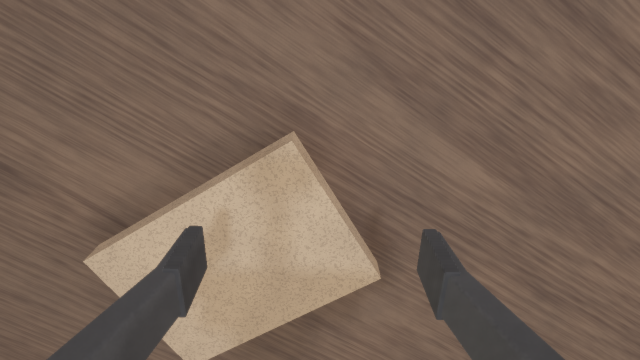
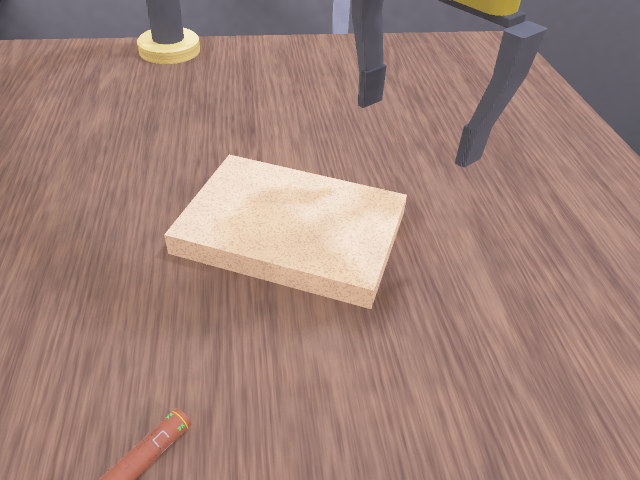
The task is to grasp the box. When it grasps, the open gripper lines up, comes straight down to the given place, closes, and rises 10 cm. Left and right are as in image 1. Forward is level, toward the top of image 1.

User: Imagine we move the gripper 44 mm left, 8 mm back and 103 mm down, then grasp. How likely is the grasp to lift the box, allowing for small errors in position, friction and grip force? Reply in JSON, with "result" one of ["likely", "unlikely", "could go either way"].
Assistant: {"result": "unlikely"}

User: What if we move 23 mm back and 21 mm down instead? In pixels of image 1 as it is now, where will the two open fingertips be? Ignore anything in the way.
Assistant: [220, 260] and [405, 262]

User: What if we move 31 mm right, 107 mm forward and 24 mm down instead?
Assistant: [261, 7] and [501, 13]
